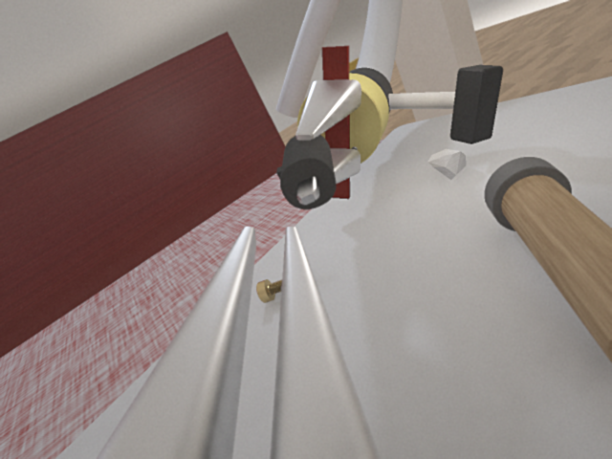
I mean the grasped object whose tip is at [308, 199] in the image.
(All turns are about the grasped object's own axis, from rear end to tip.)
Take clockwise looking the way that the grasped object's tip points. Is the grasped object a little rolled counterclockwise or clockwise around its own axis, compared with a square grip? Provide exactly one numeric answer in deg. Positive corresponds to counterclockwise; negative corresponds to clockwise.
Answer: -22
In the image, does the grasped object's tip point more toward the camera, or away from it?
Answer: Toward
